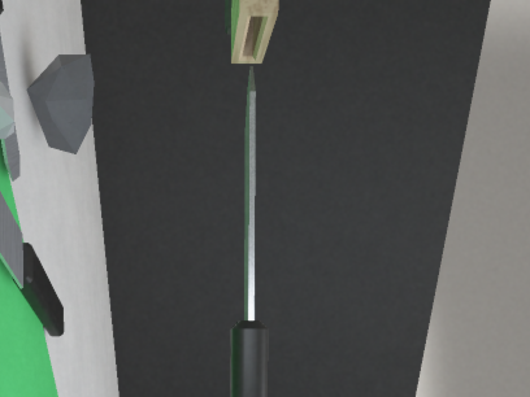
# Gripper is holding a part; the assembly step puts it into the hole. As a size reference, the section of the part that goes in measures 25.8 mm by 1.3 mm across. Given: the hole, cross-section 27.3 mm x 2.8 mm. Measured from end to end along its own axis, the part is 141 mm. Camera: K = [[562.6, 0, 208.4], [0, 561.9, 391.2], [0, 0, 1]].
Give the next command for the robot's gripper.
Swing the part's tail end 7.3° farther from the camera, pivoting on its tip. Twist it 2.1° clockwise, as seen from its tail end. Move the part 5.0 mm closer to the camera. Then push it straight in.
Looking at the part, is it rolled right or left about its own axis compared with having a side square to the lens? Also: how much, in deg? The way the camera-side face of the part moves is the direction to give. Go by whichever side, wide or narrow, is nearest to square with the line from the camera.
2.8° right
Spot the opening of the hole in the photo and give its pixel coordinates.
(251, 41)
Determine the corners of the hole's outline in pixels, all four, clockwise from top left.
(251, 17), (264, 18), (252, 59), (241, 59)
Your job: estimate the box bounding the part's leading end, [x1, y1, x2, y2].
[247, 66, 252, 90]
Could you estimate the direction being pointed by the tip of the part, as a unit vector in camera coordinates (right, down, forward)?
[0.00, -0.99, -0.11]
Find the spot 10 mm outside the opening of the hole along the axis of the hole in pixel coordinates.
(251, 86)
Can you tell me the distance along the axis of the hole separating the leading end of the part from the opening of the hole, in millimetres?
6.9
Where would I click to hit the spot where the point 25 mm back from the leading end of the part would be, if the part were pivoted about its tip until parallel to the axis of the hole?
(248, 184)
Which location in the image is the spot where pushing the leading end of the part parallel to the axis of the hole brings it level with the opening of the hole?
(250, 48)
